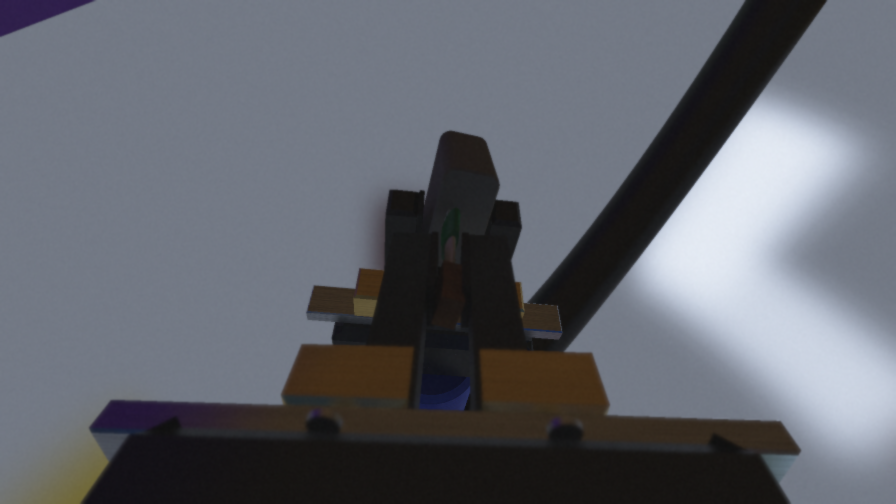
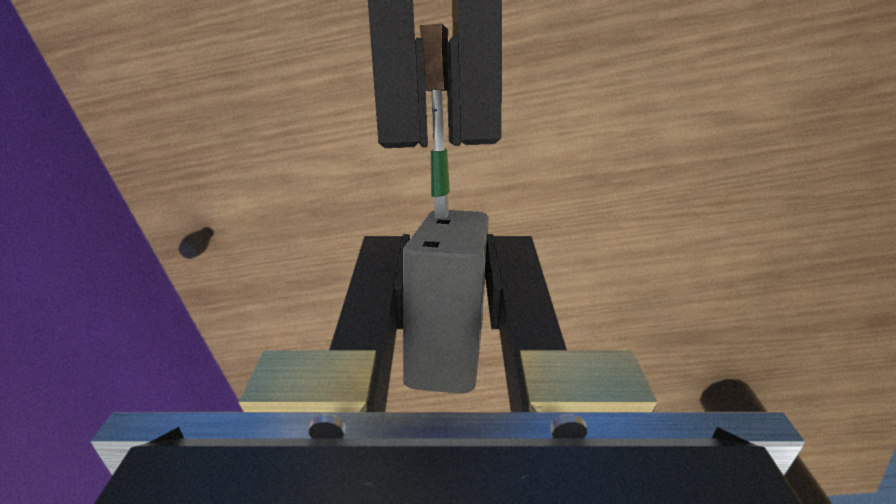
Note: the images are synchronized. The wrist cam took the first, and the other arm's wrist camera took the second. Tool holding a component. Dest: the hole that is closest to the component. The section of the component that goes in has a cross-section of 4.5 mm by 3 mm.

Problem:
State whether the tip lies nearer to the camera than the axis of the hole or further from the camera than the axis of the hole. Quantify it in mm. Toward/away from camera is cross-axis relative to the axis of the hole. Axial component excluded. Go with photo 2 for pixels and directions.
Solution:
further, 0.9 mm
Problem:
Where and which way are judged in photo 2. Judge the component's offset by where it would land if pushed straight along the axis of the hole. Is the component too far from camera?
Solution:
Yes
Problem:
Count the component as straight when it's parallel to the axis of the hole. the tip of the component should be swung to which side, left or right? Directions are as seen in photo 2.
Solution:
left
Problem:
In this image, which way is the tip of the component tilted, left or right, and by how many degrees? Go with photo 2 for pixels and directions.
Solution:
Right, 4 degrees
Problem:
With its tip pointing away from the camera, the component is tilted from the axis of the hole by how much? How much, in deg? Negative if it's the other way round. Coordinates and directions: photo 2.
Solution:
-1
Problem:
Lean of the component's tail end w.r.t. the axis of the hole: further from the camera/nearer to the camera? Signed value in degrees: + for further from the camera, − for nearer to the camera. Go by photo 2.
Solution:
1
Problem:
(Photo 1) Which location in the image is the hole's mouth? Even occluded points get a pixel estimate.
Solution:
(452, 216)
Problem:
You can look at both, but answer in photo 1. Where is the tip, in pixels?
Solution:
(450, 215)
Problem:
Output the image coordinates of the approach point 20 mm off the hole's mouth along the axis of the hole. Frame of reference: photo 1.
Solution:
(455, 253)
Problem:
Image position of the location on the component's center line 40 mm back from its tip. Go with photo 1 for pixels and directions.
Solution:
(448, 298)
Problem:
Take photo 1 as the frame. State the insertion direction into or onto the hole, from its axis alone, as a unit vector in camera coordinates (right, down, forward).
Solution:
[-0.04, -0.55, 0.84]
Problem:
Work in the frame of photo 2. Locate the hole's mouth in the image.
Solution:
(443, 221)
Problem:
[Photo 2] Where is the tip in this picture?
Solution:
(441, 217)
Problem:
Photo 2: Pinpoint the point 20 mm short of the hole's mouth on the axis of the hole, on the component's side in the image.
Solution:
(445, 143)
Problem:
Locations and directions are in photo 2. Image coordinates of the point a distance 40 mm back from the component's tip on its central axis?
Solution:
(435, 51)
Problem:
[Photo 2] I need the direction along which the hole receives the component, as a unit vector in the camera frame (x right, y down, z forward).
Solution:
[-0.03, 0.95, 0.30]
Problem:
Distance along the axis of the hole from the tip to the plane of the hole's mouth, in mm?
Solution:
1.0 mm
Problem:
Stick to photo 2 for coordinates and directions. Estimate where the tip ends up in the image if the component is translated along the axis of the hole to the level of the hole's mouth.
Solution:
(441, 220)
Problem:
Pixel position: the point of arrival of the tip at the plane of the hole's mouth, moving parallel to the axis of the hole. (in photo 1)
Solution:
(450, 213)
